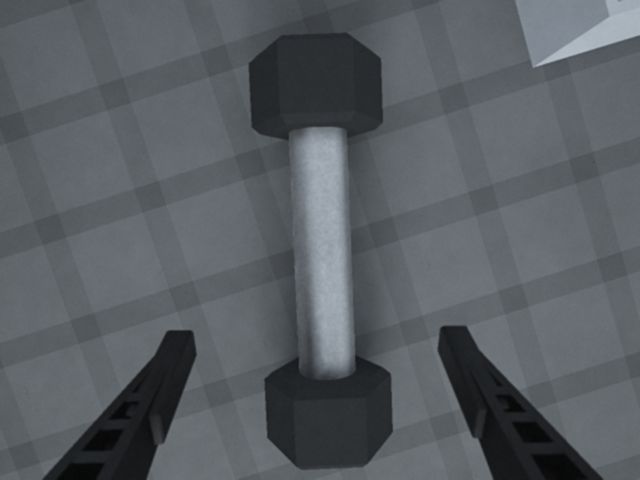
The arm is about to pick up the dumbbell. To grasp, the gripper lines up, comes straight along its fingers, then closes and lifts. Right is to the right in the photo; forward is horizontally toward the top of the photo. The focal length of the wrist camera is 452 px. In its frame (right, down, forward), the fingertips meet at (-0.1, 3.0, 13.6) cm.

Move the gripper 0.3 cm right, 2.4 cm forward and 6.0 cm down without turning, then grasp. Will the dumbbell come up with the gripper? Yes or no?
Yes

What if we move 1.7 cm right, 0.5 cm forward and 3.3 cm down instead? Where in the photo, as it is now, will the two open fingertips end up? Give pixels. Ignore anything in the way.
(264, 304) and (459, 301)

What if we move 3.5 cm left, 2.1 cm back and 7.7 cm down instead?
(165, 339) and (319, 336)
